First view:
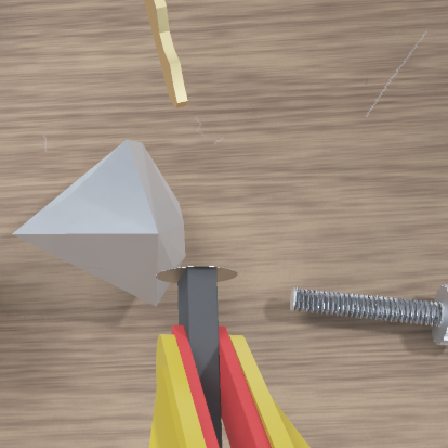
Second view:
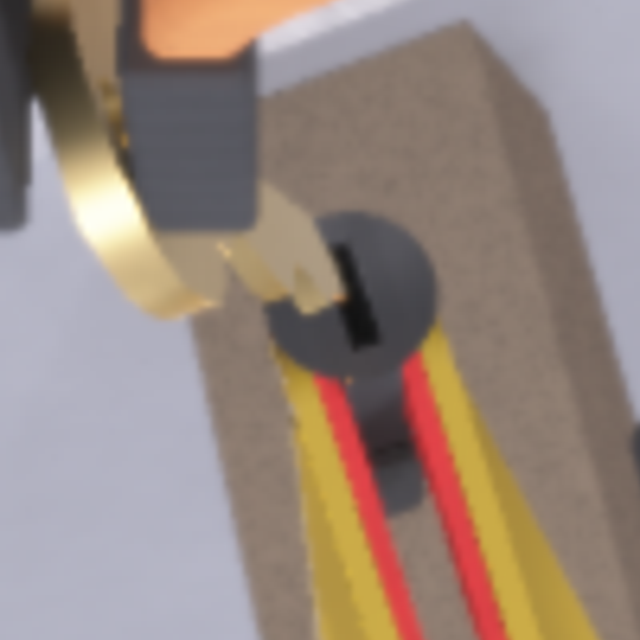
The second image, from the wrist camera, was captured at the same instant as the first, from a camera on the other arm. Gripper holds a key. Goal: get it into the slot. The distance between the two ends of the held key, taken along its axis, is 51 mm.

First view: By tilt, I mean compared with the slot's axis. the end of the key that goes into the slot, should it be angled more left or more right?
left

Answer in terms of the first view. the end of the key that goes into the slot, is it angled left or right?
right

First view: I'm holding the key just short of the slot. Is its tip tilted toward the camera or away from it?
Away from the camera.

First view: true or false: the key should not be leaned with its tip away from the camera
true

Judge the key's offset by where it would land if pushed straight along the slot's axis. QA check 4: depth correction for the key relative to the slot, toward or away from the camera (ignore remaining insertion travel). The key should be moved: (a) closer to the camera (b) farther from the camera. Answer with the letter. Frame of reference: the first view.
b

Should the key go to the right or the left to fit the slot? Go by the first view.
It should go to the right.
